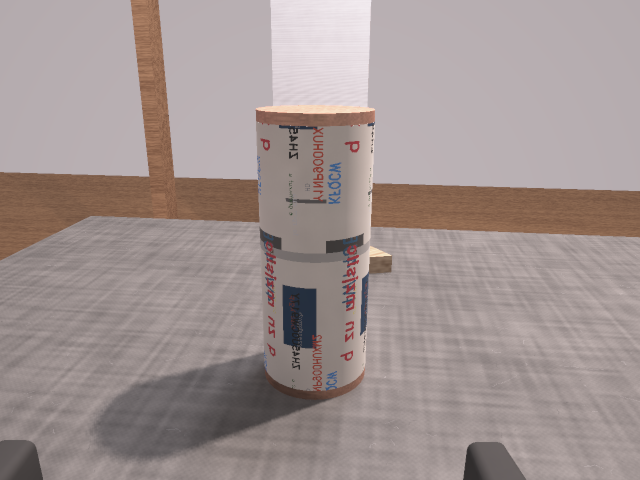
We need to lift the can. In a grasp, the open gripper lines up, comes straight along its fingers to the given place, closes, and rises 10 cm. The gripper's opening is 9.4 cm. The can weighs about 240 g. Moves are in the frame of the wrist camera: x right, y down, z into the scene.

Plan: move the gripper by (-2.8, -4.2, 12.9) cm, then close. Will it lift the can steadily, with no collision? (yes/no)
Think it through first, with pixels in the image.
Open fingertips: (134, 255) and (328, 256)
Their height above the table: 6.5 cm
Way in: a finger hits the can at (330, 264).
Answer: no
